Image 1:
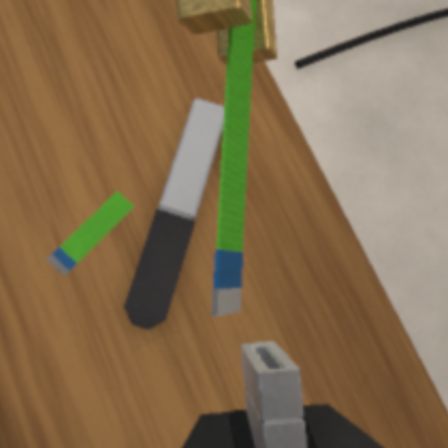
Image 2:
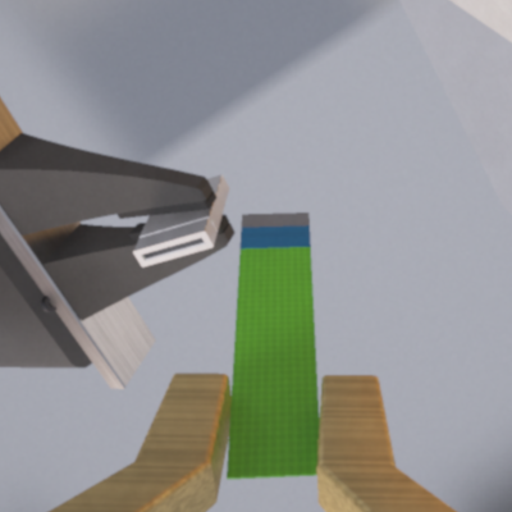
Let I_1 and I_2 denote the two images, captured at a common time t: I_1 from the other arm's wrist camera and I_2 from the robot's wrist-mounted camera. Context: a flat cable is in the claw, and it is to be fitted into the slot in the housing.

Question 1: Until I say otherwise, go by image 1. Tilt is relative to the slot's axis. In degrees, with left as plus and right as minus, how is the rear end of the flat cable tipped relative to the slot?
-8°

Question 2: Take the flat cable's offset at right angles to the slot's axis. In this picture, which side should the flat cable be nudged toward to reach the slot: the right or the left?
It should be nudged toward the right.

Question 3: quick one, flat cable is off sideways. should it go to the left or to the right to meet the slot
to the right

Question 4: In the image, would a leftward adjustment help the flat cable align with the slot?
No

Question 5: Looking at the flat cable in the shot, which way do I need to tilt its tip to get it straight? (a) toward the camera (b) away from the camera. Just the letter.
b

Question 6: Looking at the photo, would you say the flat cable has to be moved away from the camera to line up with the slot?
No

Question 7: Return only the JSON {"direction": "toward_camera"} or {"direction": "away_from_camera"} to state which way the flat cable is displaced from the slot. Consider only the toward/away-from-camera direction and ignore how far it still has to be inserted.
{"direction": "away_from_camera"}

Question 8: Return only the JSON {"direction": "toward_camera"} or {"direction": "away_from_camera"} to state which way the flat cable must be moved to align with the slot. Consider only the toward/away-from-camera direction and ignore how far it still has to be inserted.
{"direction": "toward_camera"}
